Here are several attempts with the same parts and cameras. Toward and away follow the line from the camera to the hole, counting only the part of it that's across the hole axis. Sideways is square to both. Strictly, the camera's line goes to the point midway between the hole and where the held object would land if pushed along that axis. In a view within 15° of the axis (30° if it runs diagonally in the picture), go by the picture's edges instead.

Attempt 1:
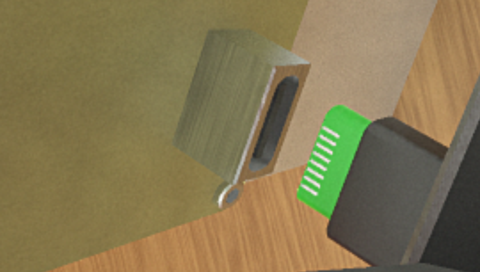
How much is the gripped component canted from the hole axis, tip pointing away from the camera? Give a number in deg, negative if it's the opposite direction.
0

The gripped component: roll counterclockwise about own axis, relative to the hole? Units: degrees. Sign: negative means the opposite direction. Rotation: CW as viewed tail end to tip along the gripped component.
0

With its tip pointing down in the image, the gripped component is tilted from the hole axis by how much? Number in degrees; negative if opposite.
0
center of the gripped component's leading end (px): (320, 151)
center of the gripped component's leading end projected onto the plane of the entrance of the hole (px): (274, 123)

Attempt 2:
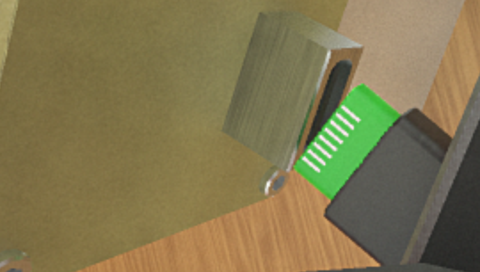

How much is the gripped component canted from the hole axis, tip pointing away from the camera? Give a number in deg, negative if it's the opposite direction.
-18

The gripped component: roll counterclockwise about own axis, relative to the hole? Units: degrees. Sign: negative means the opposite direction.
-2

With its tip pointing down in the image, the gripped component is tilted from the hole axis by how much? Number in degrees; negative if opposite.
-10
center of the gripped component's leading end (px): (327, 125)
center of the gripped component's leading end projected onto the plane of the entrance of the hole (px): (305, 112)

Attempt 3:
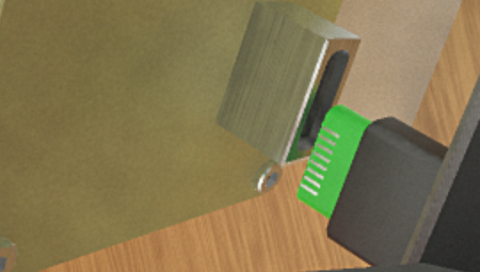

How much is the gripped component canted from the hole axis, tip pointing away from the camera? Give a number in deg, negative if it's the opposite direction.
0

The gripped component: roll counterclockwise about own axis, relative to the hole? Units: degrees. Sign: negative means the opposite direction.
0

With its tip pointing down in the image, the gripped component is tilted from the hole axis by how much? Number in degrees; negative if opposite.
0
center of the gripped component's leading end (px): (320, 151)
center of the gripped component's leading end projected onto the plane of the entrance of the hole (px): (310, 145)

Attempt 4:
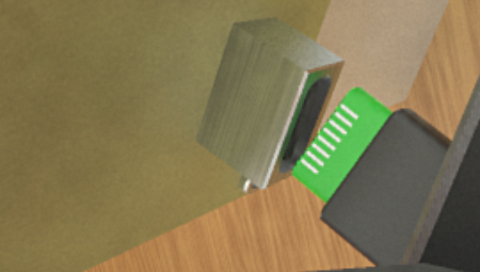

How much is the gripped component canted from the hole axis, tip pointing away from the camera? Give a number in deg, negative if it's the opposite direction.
-6

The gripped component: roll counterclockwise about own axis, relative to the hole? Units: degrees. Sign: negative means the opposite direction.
-19

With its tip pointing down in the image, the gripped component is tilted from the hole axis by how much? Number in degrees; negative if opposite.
-4
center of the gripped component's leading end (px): (326, 130)
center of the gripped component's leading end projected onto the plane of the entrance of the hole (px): (314, 122)

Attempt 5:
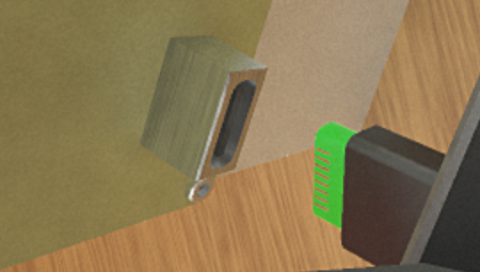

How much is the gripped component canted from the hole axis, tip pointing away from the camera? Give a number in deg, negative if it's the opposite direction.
+12

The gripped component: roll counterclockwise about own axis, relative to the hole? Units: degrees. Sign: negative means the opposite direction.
+12

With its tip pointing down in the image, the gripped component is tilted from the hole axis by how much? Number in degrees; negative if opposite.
+4
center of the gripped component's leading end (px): (324, 169)
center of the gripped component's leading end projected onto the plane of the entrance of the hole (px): (236, 114)

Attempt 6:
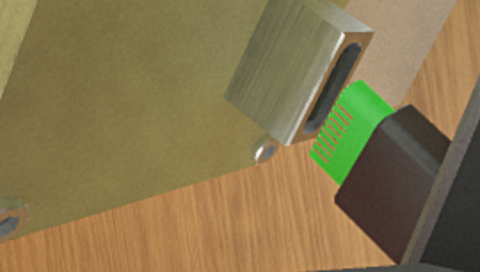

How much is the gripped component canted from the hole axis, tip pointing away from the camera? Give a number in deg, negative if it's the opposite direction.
-5

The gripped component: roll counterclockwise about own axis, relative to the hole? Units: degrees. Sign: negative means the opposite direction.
+16

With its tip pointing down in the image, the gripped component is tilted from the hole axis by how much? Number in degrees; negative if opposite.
-7
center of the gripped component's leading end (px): (334, 118)
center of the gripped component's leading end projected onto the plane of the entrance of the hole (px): (313, 102)
